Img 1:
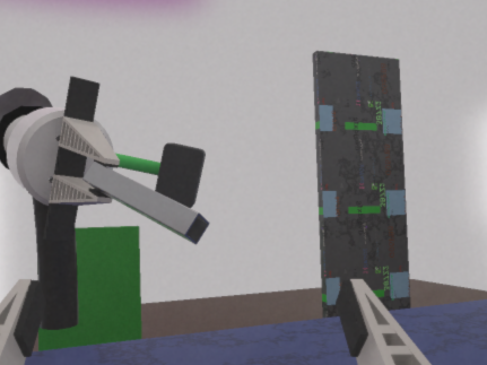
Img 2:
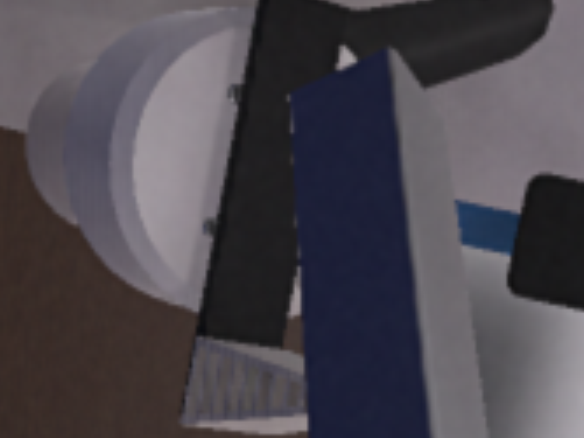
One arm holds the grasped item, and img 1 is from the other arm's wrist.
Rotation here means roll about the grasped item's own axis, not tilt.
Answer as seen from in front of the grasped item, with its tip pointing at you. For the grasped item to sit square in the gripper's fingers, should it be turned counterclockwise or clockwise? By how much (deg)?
counterclockwise, 27 degrees
